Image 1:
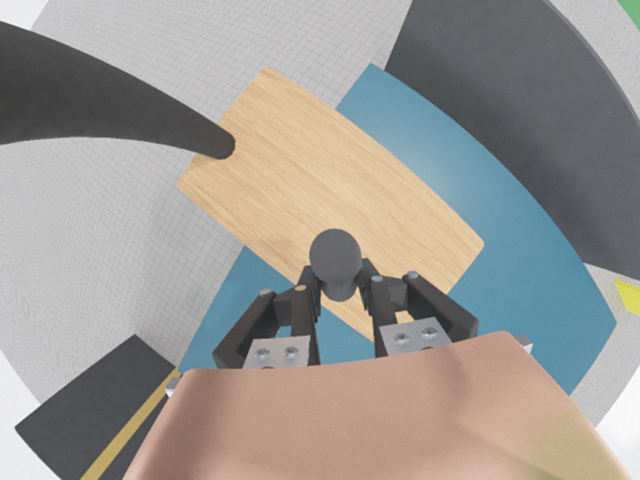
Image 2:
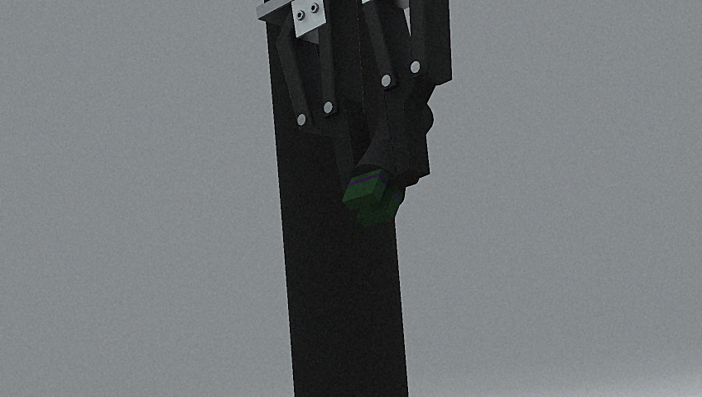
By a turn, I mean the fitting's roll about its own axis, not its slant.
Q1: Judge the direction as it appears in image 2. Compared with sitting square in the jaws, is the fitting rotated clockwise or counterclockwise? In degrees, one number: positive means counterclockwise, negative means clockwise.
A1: -5
